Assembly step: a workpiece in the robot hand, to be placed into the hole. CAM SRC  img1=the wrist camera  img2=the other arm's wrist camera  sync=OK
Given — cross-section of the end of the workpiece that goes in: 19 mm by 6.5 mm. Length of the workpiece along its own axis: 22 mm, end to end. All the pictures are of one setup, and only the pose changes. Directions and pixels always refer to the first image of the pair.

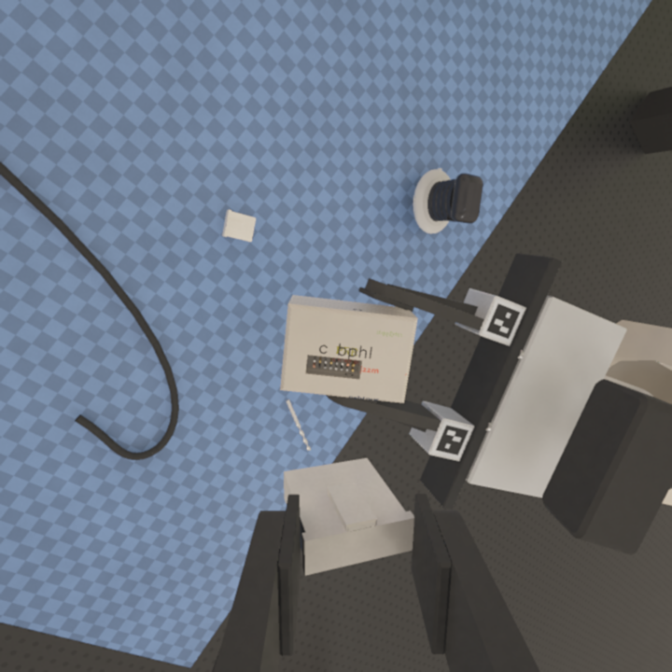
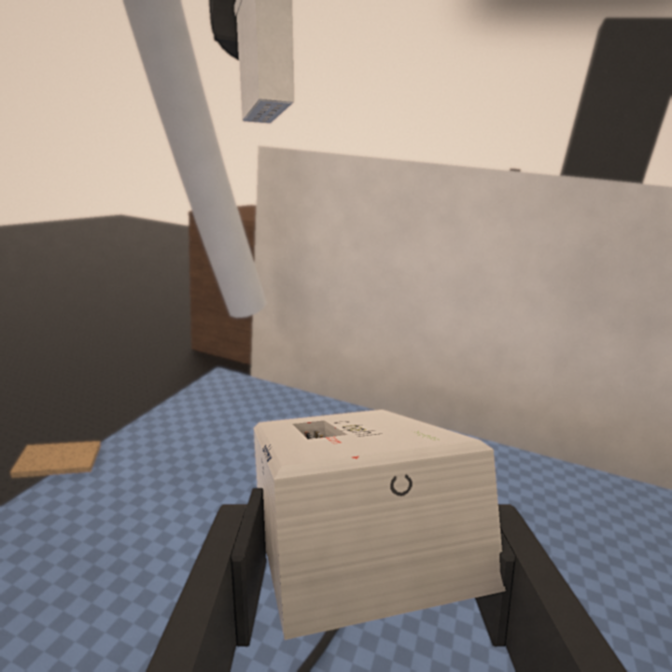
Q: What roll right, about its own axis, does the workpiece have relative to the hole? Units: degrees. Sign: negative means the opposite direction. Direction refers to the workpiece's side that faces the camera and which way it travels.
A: -6.3
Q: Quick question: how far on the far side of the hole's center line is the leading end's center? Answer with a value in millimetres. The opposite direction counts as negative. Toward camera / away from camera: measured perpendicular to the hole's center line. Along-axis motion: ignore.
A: 5
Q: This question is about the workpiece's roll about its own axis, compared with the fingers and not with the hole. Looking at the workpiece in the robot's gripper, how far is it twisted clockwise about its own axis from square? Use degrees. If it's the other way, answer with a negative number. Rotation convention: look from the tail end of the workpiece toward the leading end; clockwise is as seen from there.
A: 0.3
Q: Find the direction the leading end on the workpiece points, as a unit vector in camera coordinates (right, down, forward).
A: [-0.30, -0.26, 0.92]

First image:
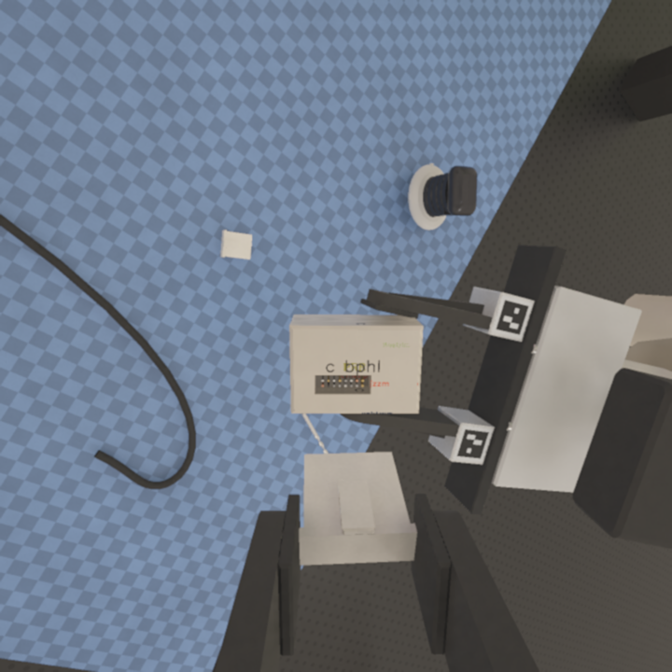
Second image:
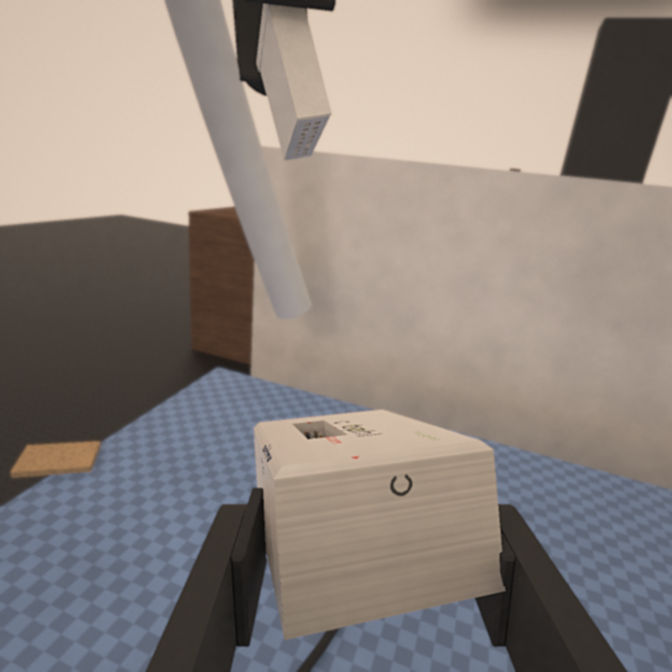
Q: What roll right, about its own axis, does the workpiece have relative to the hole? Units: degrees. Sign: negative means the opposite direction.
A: 0.0
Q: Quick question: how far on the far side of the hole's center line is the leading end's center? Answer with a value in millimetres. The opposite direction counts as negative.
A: -2
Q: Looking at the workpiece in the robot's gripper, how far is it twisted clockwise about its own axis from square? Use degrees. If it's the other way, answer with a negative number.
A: 0.3
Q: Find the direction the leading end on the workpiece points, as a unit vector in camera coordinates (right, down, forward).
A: [-0.06, -0.42, 0.91]

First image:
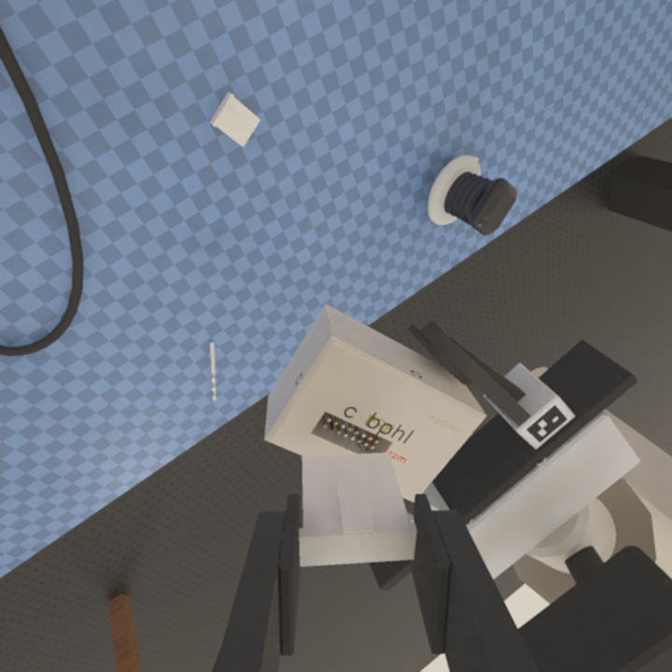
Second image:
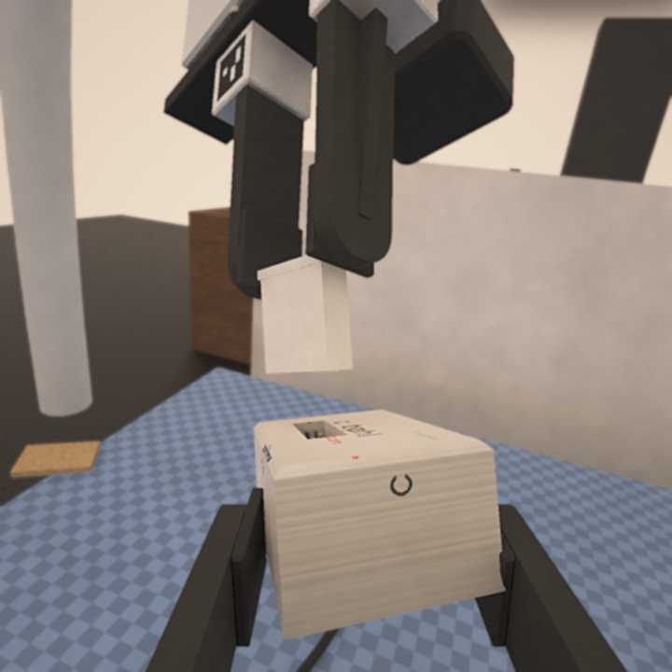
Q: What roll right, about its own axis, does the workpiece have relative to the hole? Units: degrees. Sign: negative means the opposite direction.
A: -30.6
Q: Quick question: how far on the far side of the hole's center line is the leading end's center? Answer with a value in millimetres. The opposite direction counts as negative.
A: -1
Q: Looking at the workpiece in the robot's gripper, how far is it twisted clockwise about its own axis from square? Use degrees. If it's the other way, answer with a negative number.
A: 0.0
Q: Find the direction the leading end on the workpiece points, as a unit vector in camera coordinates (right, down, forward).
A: [-0.08, -0.40, 0.91]
